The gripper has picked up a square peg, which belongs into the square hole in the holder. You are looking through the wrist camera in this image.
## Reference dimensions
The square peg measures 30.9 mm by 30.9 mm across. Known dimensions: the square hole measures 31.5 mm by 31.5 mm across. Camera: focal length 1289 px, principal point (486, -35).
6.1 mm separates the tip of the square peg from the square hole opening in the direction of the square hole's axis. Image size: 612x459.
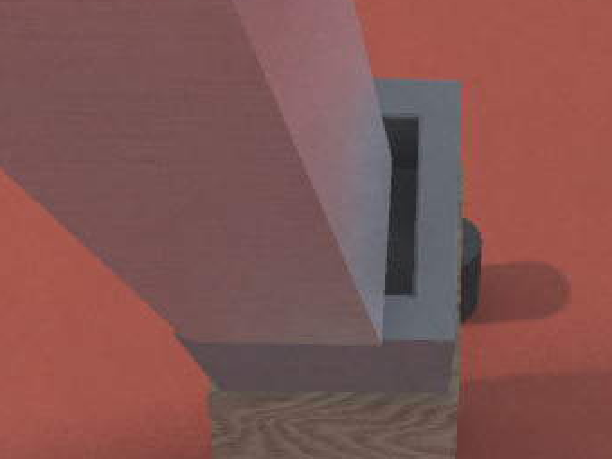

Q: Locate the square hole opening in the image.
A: (324, 200)
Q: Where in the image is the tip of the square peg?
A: (293, 247)
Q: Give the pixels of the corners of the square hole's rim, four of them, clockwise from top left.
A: (241, 112), (419, 117), (412, 294), (223, 290)
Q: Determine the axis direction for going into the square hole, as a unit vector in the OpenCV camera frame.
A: [-0.05, 0.45, 0.89]
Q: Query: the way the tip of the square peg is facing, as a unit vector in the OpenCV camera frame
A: [0.02, 0.46, 0.89]
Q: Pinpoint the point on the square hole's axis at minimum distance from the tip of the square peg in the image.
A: (322, 190)
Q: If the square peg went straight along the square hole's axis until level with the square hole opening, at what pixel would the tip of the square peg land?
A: (296, 256)
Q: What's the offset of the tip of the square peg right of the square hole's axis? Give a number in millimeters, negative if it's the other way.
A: -7.0
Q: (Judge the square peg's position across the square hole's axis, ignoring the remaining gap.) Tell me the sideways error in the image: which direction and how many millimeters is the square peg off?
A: Left, 7.0 mm
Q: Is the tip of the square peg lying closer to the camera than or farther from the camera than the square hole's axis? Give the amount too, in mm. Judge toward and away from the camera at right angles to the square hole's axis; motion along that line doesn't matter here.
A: closer, 8.0 mm
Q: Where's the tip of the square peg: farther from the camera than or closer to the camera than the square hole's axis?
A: closer
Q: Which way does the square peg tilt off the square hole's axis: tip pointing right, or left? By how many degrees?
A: right, 3°
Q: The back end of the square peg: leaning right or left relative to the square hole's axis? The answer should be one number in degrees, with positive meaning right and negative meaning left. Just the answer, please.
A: -3
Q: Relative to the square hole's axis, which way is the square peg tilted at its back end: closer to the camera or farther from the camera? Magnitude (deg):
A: farther, 2°
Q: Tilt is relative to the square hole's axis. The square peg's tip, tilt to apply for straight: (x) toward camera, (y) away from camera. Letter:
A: y
